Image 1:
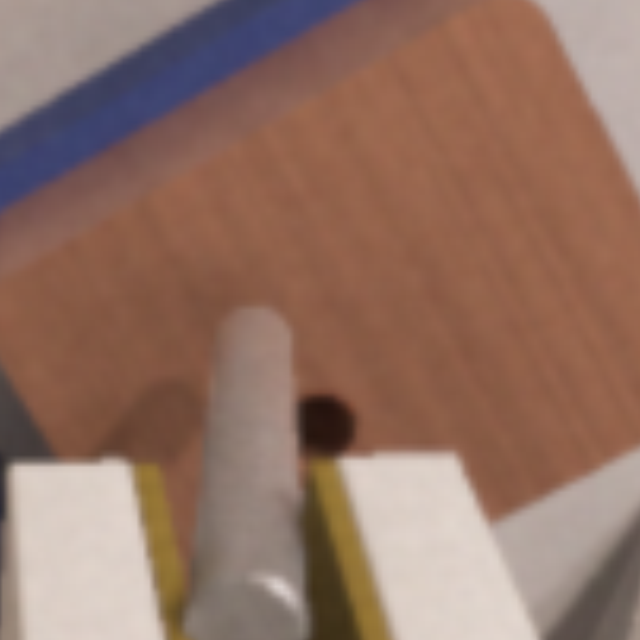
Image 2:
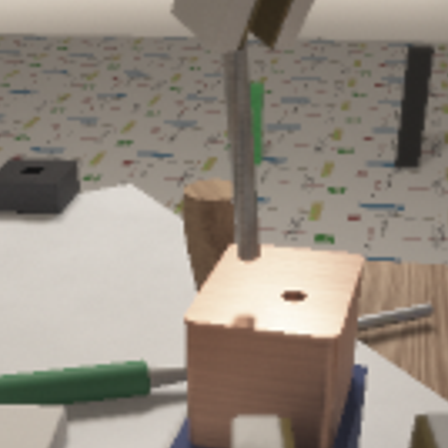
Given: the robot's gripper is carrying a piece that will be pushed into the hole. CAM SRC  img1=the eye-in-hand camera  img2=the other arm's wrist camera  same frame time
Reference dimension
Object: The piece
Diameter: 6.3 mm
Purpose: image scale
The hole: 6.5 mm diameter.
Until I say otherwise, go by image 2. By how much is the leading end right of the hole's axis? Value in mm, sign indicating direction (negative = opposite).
-12.5

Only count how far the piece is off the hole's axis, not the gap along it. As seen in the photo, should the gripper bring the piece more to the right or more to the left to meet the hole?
It should bring it more to the right.

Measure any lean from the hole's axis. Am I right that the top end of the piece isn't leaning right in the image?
Yes

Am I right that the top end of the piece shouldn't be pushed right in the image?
No

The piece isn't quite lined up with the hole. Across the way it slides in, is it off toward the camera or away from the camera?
away

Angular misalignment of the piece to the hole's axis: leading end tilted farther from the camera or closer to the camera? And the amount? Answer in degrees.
Farther, 4°

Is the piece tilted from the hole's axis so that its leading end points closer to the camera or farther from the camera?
Farther
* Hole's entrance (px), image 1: (319, 430)
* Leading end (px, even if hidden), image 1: (252, 342)
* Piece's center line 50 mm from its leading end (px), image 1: (248, 501)
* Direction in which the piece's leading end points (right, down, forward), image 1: [0.18, -0.30, 0.94]
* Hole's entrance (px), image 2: (293, 296)
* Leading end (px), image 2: (249, 257)
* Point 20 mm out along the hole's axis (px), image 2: (297, 225)
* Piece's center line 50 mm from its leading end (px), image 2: (235, 62)
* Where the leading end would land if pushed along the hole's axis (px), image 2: (248, 293)
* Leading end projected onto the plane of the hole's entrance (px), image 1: (240, 317)
